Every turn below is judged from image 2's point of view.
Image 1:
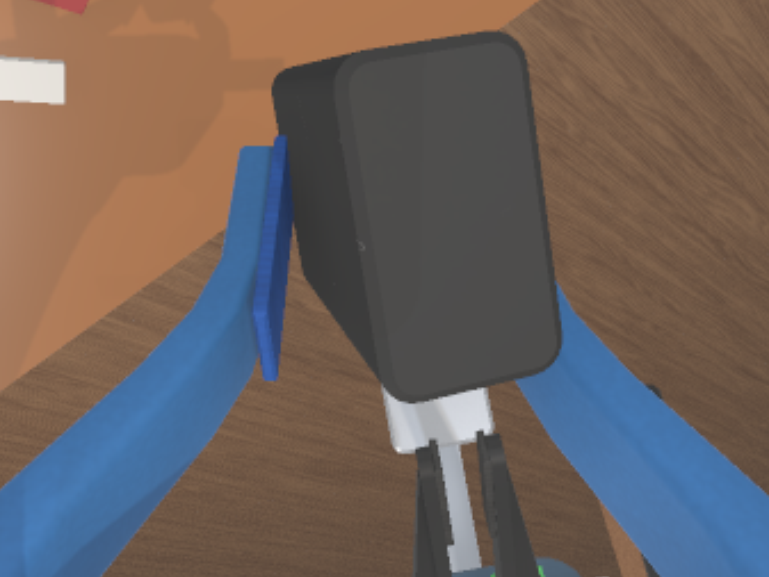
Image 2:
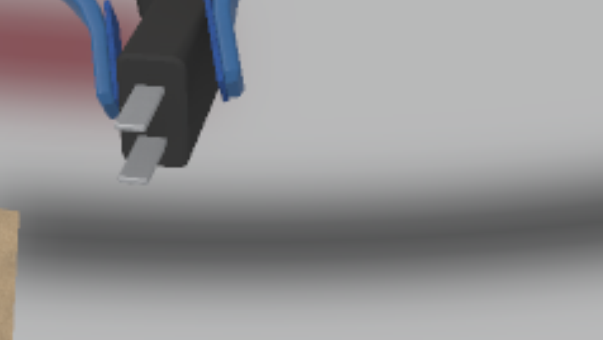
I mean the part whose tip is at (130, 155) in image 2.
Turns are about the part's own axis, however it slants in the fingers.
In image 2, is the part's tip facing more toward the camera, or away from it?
Toward

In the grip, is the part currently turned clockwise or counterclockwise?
Clockwise

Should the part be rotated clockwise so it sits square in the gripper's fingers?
No
